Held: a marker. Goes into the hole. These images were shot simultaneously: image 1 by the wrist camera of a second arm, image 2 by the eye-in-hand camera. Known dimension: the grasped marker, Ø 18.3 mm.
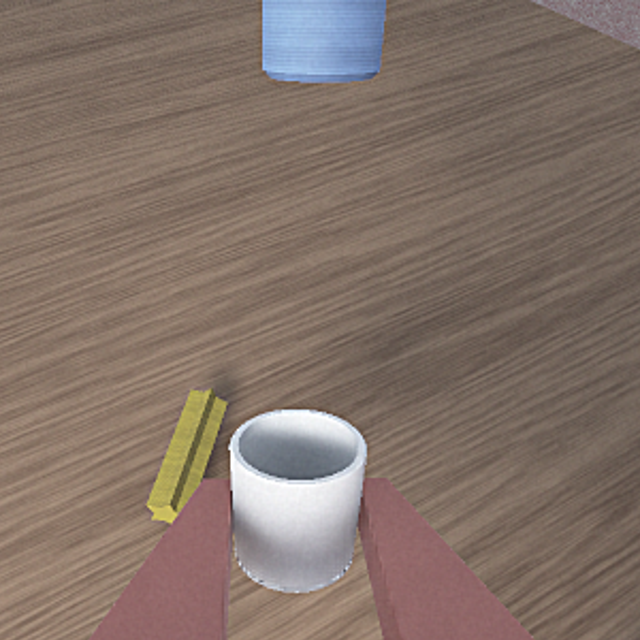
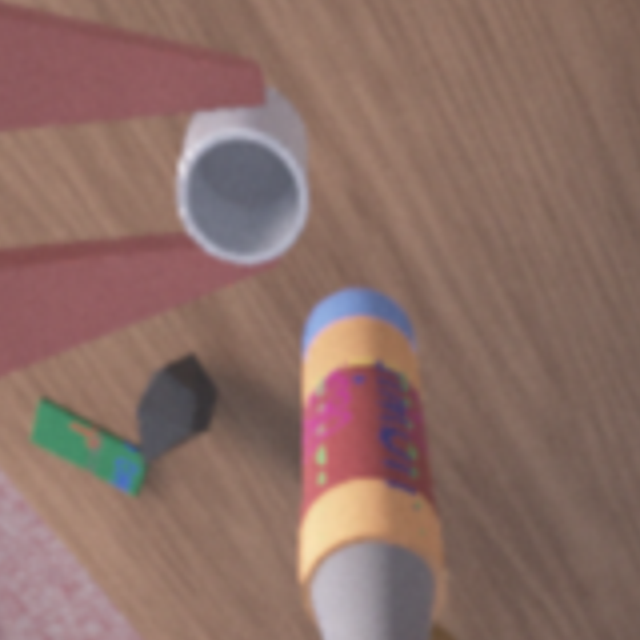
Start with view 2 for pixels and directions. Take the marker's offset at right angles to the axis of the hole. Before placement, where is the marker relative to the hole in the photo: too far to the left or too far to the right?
It's too far to the right.
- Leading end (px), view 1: (320, 77)
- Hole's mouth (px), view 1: (298, 443)
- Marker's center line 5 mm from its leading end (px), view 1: (322, 36)
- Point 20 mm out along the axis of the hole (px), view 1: (302, 344)
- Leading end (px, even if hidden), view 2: (359, 339)
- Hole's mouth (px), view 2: (243, 199)
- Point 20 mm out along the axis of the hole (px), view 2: (238, 241)
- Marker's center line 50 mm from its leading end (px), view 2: (369, 515)
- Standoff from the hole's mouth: 54.9 mm
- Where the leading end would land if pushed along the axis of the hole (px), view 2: (350, 208)
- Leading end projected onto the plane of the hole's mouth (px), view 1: (306, 388)
